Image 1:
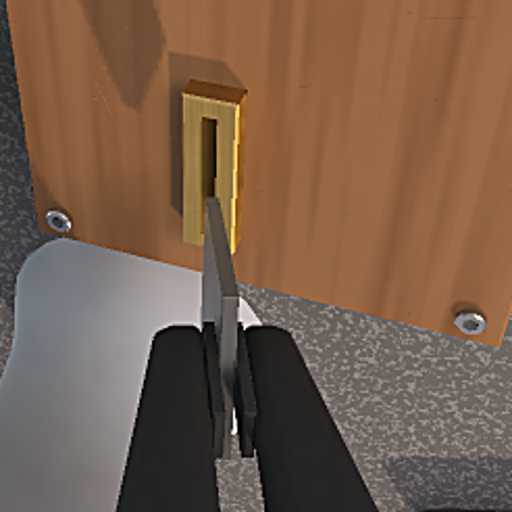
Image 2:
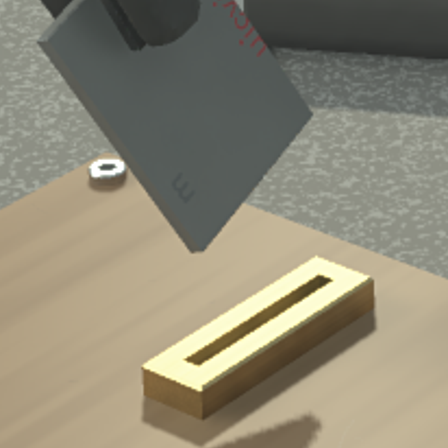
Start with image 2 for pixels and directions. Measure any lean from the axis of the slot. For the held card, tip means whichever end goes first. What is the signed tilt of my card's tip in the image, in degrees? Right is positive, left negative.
29°
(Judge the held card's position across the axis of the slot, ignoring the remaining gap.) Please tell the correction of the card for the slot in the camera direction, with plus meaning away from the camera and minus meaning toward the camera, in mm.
-7 mm
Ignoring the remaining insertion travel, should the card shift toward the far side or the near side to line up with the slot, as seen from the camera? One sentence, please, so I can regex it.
It should shift toward the near side.
